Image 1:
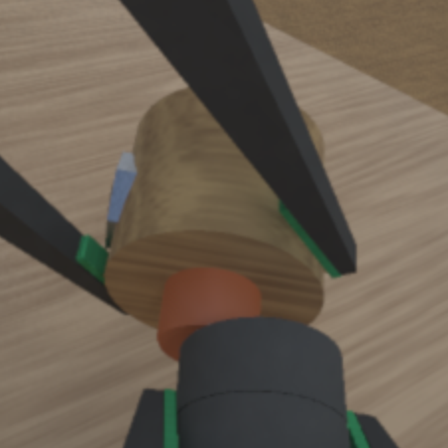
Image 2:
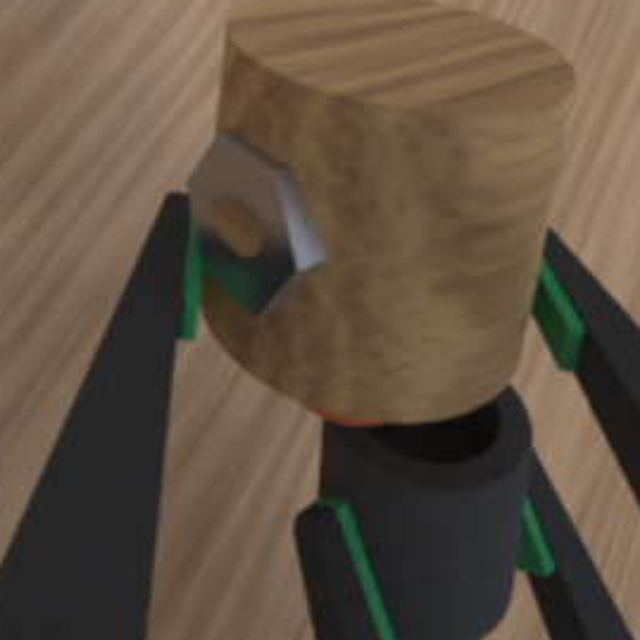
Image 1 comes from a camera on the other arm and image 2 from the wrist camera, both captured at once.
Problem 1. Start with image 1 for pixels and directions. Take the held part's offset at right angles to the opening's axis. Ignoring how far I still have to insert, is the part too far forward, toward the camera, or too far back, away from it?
It's too far back.
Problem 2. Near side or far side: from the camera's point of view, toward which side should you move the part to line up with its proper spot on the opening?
Near side
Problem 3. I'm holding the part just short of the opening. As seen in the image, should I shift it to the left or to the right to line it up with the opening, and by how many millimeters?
To the right, 9.3 mm
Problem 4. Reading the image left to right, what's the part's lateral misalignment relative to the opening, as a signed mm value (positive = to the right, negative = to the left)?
-9.3 mm
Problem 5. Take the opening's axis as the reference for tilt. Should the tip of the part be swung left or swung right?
It should be swung right.
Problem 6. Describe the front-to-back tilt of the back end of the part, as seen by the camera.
Leaning toward the camera
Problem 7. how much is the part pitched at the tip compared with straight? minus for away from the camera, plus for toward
-1.7°
